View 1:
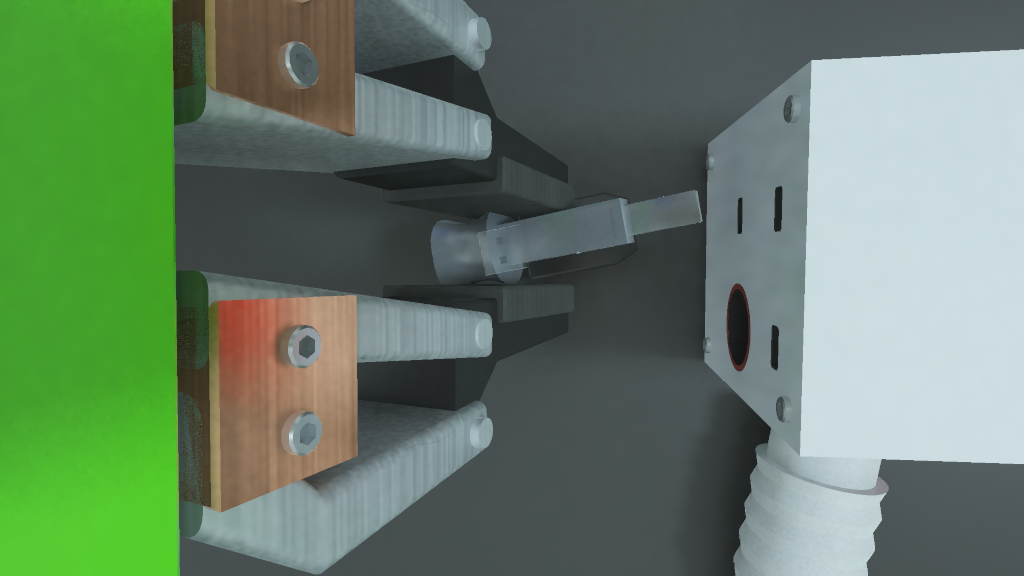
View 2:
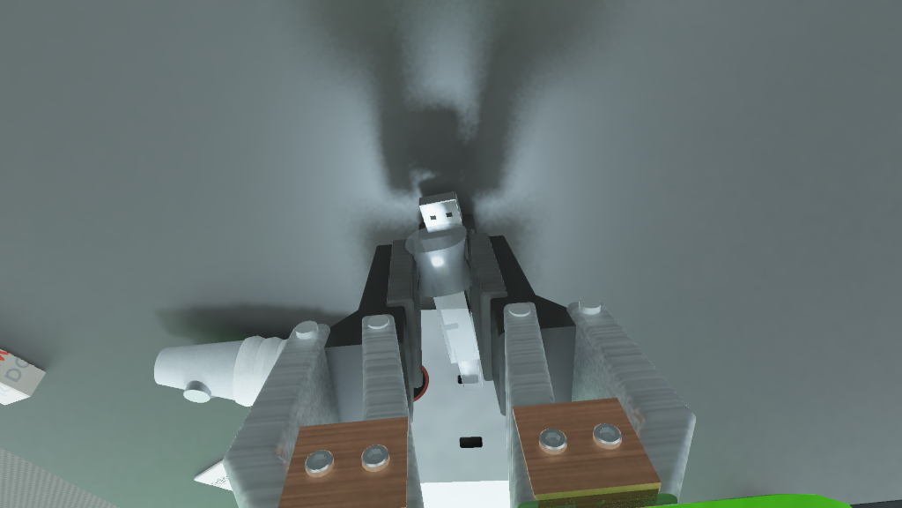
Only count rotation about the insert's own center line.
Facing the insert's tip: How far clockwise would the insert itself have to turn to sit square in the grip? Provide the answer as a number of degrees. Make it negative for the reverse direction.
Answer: 5
